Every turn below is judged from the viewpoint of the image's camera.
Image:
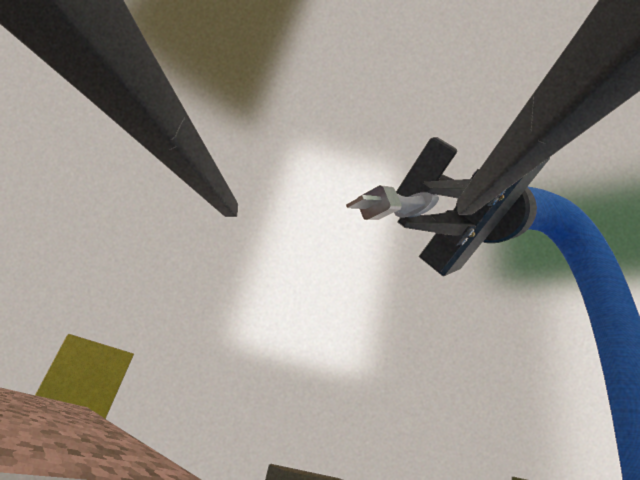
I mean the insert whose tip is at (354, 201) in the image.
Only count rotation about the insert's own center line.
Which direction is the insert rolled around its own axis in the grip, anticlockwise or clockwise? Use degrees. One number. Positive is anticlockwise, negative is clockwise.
-29.9
